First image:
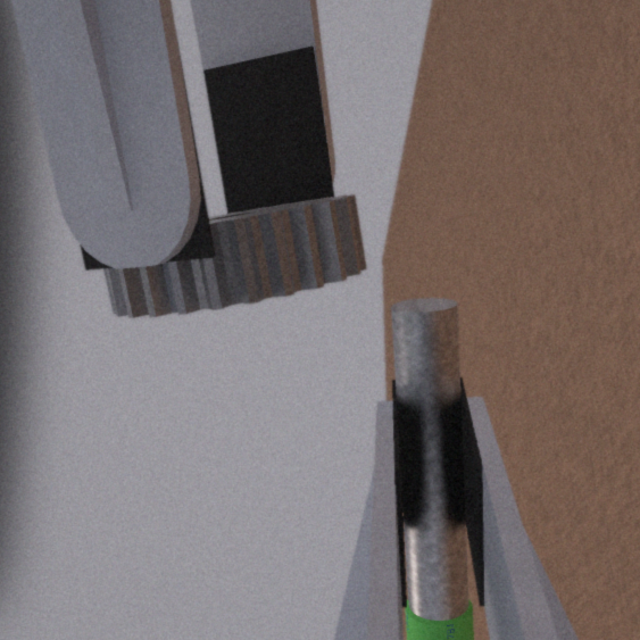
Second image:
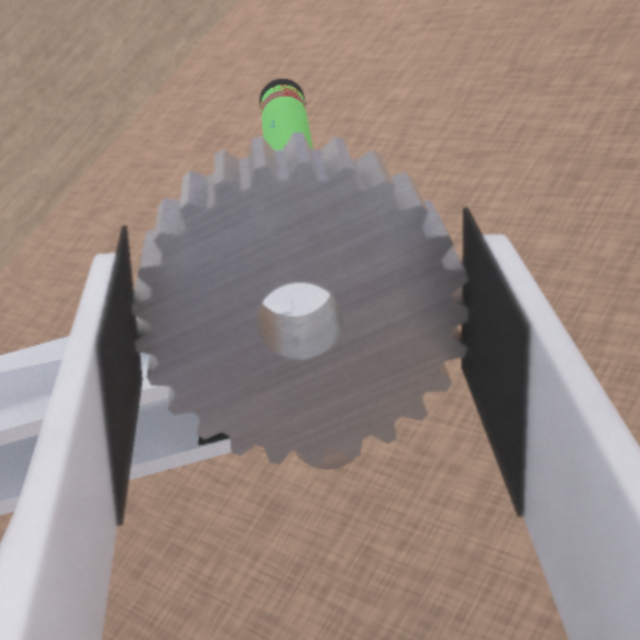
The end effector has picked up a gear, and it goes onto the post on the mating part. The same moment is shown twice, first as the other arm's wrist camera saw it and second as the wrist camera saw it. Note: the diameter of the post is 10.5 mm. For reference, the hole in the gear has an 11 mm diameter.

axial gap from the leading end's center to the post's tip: 3.4 mm
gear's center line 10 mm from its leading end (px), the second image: (298, 313)
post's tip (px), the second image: (327, 442)
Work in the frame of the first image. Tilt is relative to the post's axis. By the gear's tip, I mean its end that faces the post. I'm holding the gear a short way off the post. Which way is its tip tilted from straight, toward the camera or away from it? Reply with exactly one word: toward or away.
toward
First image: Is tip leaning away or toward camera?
toward
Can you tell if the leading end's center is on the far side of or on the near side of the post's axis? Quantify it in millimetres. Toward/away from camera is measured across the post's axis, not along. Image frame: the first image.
9.2 mm to the far side
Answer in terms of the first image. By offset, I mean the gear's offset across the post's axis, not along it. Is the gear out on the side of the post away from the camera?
Yes
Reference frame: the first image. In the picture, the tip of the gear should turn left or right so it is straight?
left
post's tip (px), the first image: (424, 304)
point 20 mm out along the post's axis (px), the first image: (417, 178)
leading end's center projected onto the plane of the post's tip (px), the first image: (243, 307)
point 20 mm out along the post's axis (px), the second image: (339, 537)
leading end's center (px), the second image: (293, 281)
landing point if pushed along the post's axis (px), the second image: (292, 268)
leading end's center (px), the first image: (241, 288)
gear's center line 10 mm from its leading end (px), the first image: (230, 230)
